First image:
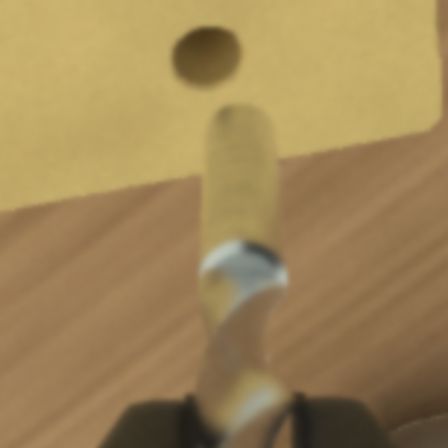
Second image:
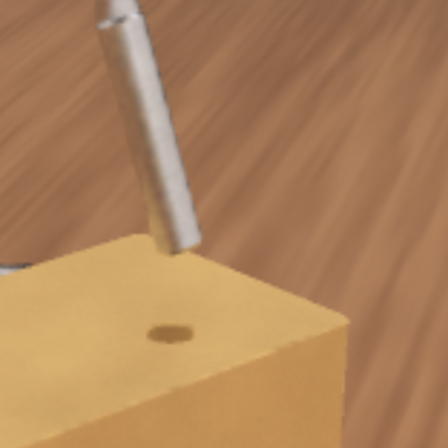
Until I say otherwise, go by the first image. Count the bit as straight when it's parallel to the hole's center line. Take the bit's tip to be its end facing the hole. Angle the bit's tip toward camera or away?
toward
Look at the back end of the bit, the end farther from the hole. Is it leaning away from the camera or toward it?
Toward it
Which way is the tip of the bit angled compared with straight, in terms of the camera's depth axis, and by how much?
Away from the camera, 17°
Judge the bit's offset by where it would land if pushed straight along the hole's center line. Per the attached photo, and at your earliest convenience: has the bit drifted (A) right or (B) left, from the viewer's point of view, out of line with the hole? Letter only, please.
A
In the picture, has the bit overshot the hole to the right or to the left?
It has overshot to the right.
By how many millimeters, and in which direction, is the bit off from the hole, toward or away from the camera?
1 mm away from the camera
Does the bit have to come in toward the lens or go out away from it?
in
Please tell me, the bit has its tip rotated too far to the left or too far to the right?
Too far to the right.
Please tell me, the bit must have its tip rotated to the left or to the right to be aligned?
To the left.
